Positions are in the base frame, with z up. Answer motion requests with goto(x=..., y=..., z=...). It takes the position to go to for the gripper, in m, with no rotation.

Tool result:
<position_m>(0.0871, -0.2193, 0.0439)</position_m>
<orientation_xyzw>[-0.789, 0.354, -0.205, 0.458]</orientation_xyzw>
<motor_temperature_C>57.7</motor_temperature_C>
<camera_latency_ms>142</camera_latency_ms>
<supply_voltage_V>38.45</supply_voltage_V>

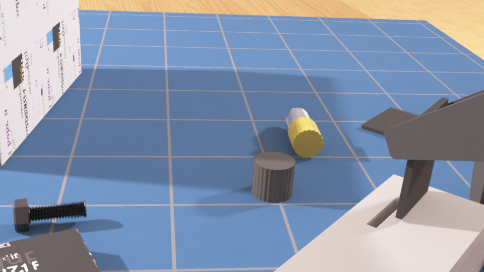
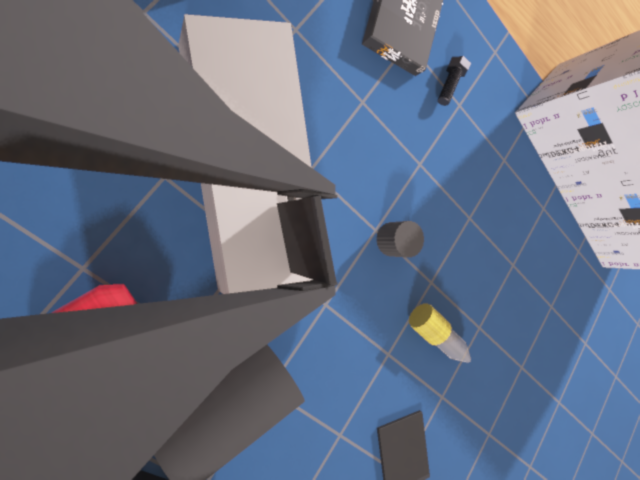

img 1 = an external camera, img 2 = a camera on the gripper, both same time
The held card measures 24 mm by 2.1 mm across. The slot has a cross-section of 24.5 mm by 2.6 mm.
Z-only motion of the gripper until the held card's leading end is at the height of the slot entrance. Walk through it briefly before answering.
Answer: Now at (0.0871, -0.2193, 0.0439)
Move by (0.0000, 0.0000, -0.0005)
x: 0.0871 + 0.0000 = 0.0871
y: -0.2193 + 0.0000 = -0.2193
z: 0.0439 - 0.0005 = 0.0434
Final answer: goto(x=0.0871, y=-0.2193, z=0.0434)

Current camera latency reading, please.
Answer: 142 ms
